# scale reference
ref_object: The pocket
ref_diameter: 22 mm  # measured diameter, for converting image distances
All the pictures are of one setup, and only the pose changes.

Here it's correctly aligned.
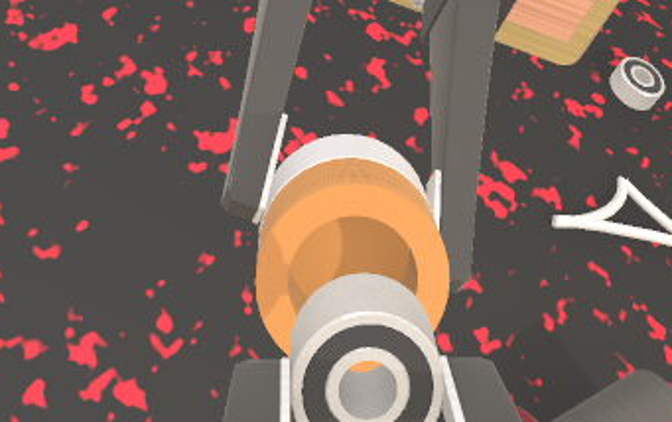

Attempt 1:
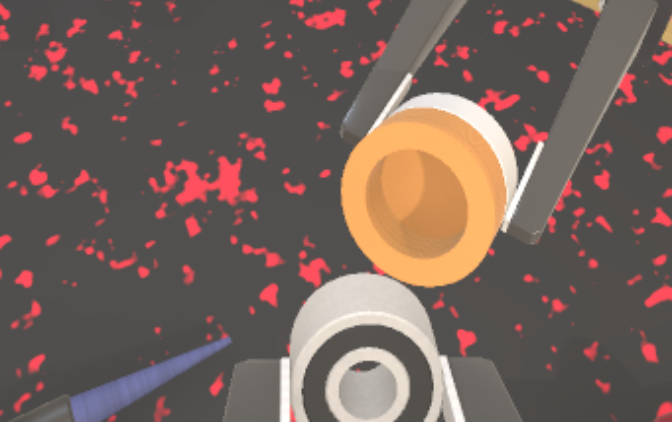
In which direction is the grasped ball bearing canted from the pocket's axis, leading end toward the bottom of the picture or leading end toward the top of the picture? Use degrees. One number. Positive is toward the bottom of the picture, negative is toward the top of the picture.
-2

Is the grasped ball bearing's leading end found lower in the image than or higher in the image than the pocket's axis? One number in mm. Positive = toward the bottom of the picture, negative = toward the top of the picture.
0.7

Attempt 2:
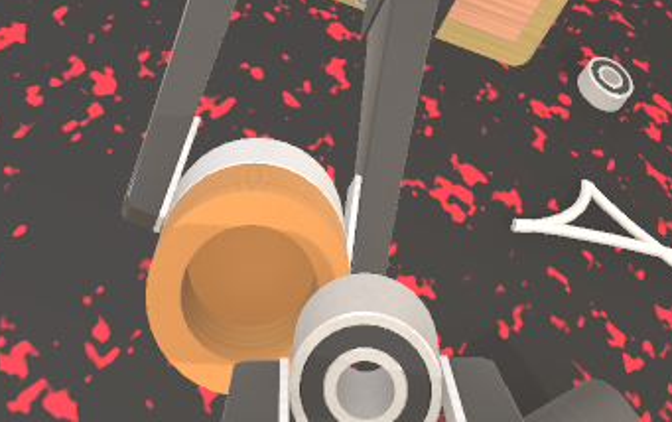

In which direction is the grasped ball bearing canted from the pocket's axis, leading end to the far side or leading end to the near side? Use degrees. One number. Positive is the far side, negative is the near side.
0

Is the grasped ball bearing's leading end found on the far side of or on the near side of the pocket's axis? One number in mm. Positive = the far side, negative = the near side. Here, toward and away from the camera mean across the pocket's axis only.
2.6

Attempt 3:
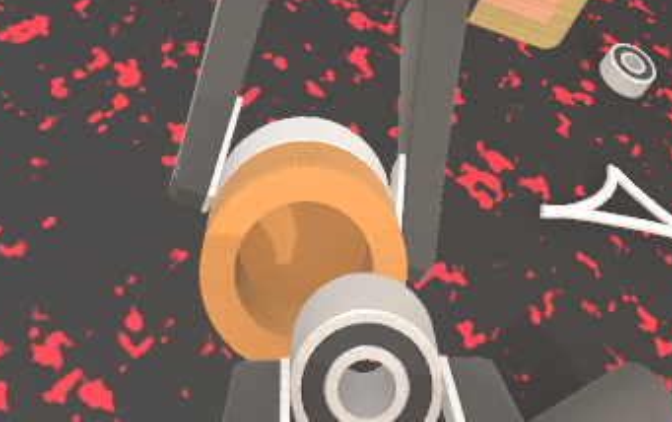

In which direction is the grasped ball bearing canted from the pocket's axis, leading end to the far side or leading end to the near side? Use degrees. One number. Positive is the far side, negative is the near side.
1

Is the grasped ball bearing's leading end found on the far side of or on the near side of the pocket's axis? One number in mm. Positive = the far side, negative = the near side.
7.4

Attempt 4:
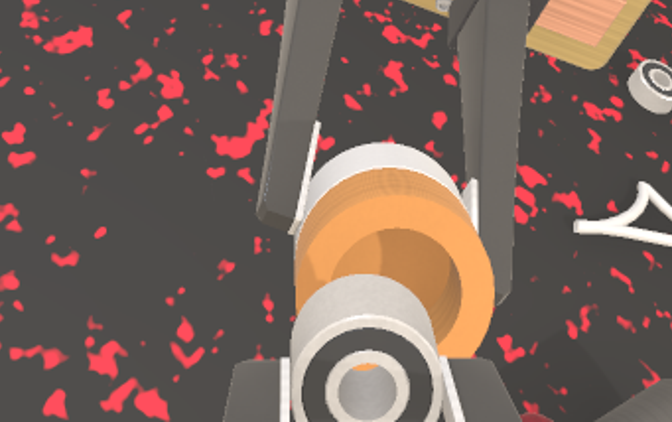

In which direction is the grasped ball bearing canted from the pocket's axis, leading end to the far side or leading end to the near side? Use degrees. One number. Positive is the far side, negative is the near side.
-2

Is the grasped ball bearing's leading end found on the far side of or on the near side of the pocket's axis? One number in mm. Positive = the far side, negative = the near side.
-1.4

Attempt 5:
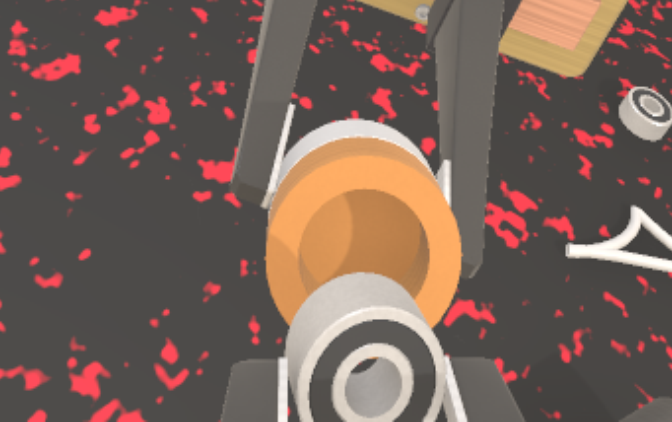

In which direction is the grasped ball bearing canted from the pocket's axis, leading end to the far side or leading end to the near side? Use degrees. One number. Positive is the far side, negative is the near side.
-4

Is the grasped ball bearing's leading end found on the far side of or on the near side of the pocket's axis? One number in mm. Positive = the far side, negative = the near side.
5.7

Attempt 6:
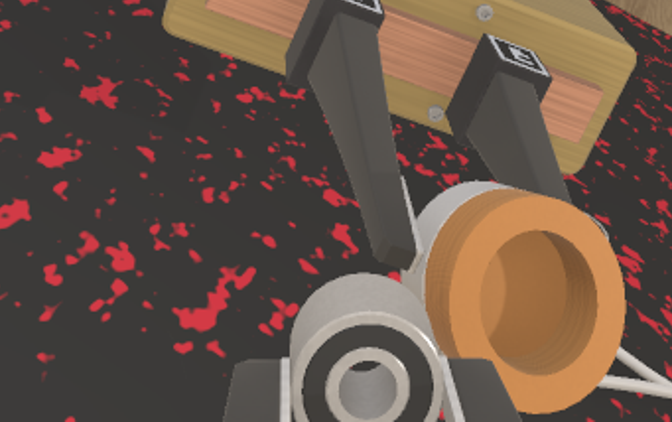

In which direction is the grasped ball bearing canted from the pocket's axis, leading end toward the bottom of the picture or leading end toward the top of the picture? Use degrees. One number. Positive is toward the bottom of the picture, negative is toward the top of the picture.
-16

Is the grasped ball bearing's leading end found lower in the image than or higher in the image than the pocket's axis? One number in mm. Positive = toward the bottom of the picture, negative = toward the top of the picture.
1.7

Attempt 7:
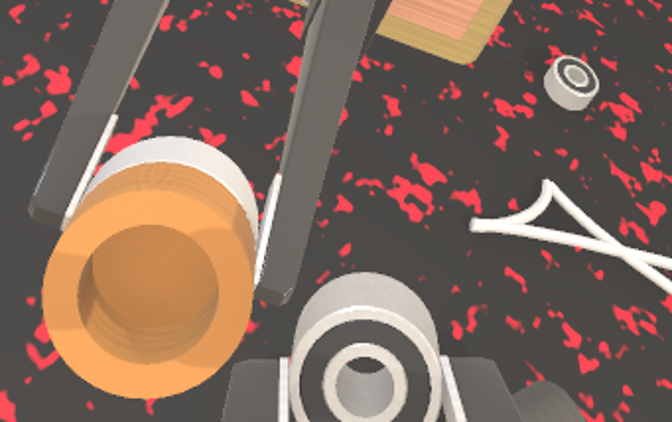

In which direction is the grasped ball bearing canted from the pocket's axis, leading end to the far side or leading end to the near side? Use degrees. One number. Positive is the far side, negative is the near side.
3

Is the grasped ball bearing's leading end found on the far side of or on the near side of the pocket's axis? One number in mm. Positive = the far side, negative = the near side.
1.0
